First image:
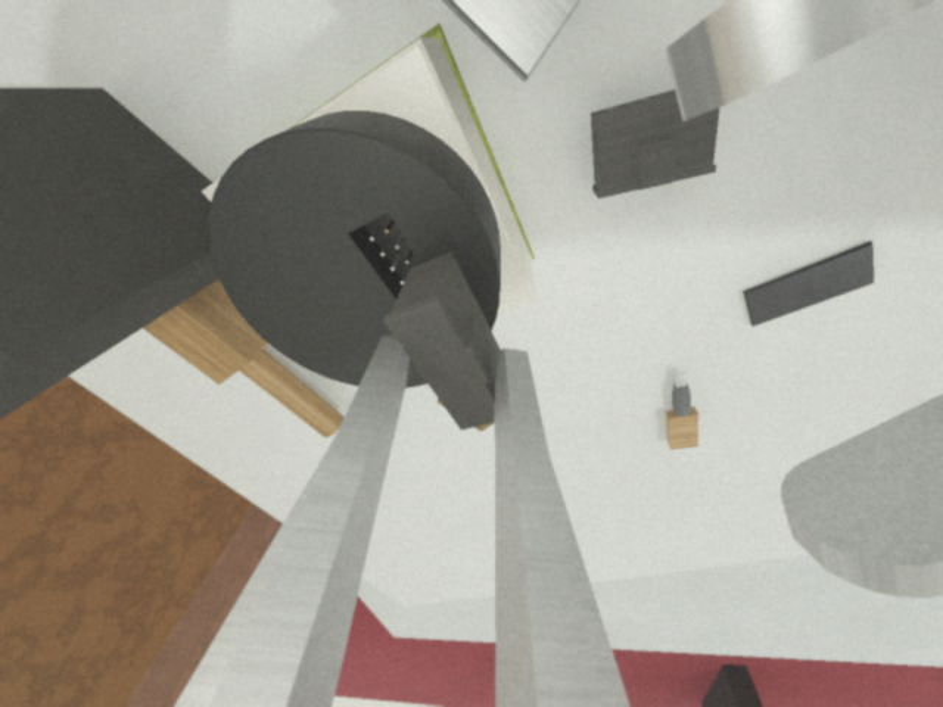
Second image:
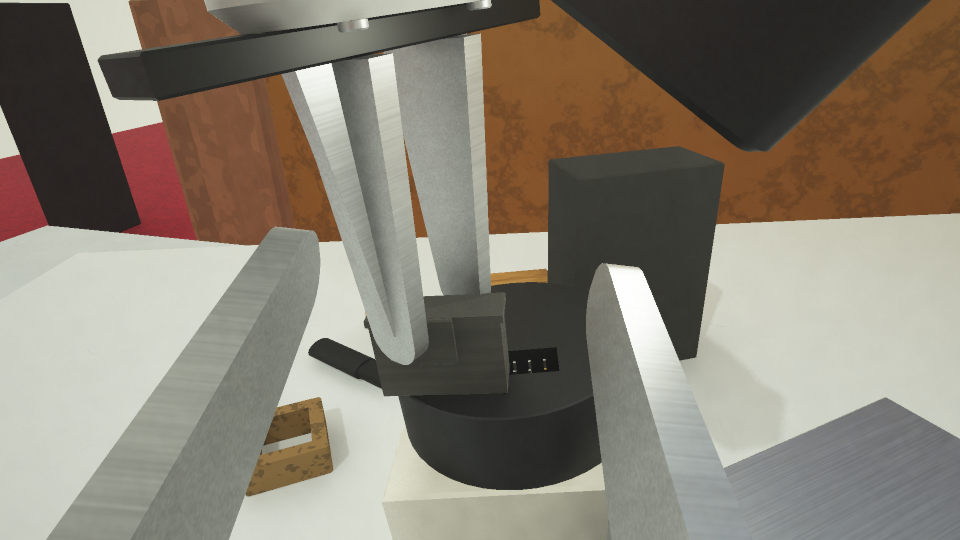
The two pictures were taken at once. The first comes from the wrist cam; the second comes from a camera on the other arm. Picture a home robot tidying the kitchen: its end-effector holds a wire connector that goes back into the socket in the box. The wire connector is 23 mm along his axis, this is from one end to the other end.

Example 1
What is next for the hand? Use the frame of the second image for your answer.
Roll the wire connector 2.1° counterclockwise, as seen from its back end. Shift the wire connector 14.3 mm right and 5.3 mm away from the camera. Then slide it straight in.
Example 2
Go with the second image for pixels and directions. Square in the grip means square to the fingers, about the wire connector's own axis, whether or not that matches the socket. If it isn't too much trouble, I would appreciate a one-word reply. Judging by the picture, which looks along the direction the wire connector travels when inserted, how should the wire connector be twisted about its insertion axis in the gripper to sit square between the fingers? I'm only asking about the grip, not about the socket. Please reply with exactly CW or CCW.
CW
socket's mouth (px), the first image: (408, 282)
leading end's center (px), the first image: (460, 314)
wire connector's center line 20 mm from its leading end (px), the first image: (452, 365)
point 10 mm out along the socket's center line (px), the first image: (399, 305)
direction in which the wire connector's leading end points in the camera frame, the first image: [0.07, -0.63, 0.77]
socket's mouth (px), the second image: (498, 363)
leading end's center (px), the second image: (448, 382)
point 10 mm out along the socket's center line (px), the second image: (494, 332)
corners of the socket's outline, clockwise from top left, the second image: (443, 356), (556, 347), (559, 370), (438, 380)
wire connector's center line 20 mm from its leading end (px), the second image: (437, 317)
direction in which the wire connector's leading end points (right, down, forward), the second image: [0.10, 0.90, 0.42]
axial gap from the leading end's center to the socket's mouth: 0.6 mm
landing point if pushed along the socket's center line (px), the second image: (448, 384)
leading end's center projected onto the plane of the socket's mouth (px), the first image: (460, 312)
